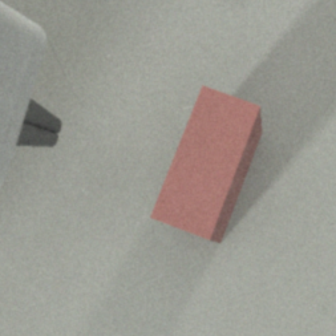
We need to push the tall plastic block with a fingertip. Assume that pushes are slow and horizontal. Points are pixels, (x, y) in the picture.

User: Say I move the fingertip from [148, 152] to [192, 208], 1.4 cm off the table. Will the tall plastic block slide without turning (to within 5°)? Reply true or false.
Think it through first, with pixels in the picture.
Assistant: In the picture, it goes mostly down.
The center of mass is at [212, 170]. Projected to the push's height, it's at [215, 175].
The push's line passes left of the center of mass.
Pushing down, left of the center of mass, turns it counterclockwise.
Answer: false
